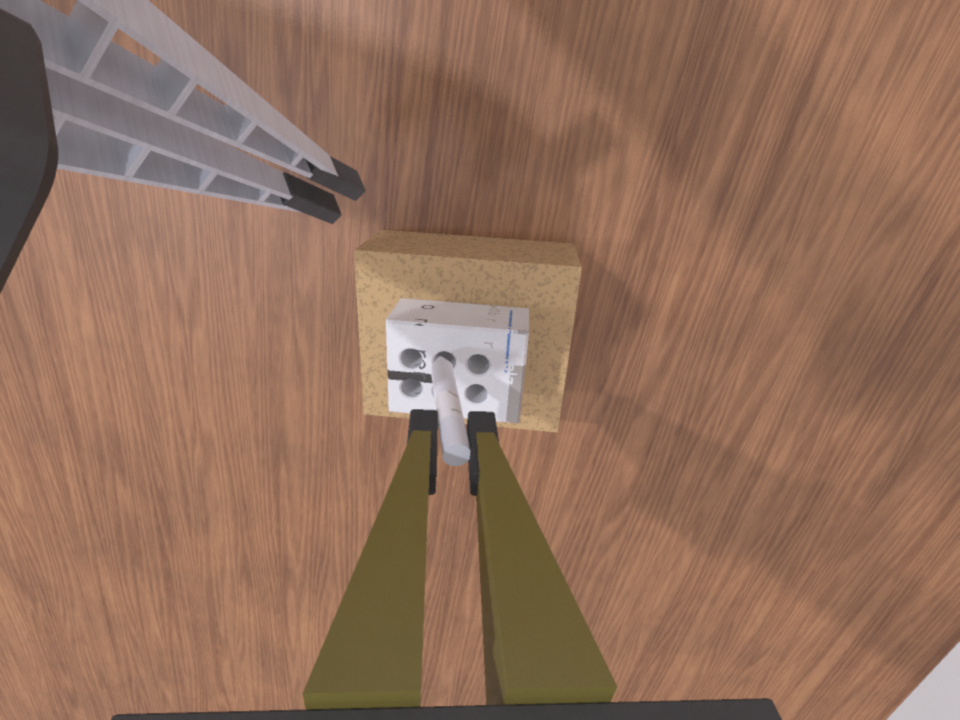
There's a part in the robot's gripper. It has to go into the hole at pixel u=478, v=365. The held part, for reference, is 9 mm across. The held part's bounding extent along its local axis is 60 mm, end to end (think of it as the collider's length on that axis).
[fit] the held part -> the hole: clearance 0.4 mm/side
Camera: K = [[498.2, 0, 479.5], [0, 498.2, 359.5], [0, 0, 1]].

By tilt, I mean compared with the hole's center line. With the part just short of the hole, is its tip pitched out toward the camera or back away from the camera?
Out toward the camera
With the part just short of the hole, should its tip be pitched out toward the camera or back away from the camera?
Back away from the camera
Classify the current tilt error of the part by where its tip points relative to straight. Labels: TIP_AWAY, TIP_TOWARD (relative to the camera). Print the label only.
TIP_TOWARD
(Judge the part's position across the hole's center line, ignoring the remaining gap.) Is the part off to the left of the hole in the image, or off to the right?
It's off to the left.
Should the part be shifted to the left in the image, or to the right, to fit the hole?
It should be shifted to the right.
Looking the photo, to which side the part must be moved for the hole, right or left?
Right
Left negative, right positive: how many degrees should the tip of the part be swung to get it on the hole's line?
14.9°
